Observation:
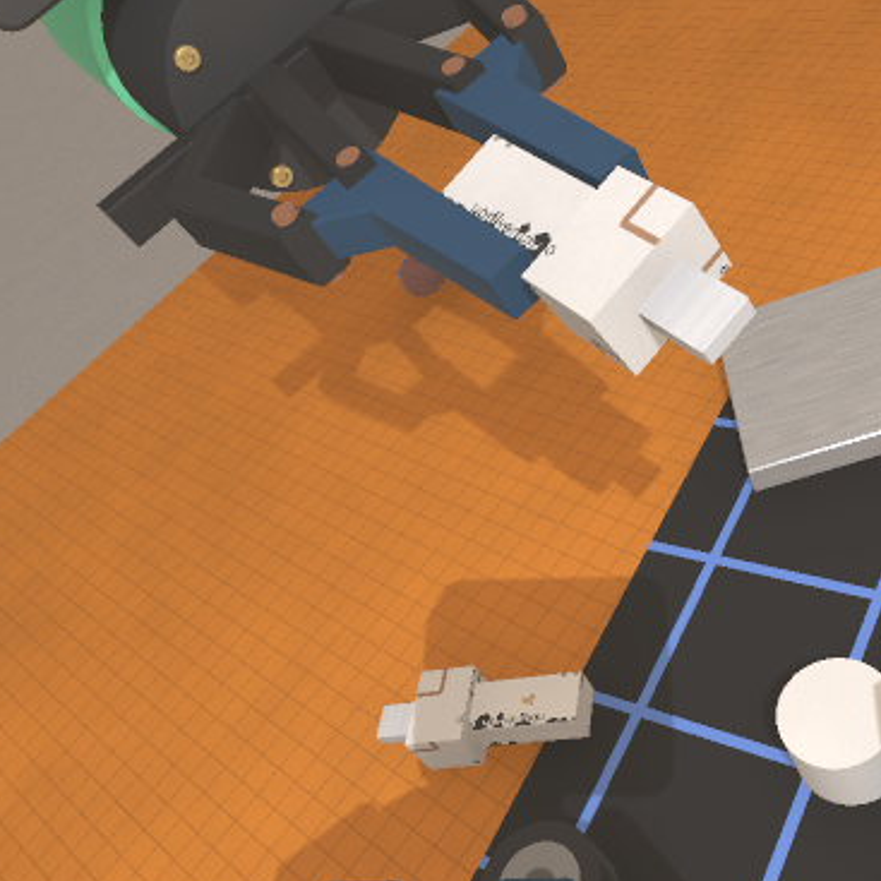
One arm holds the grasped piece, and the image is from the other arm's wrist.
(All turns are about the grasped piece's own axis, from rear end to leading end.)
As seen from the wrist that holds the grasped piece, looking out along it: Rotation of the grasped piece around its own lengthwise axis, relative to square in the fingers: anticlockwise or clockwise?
clockwise
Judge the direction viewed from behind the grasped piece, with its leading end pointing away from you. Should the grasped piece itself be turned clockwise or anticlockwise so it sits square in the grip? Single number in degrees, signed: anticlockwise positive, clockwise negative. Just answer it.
+7.8
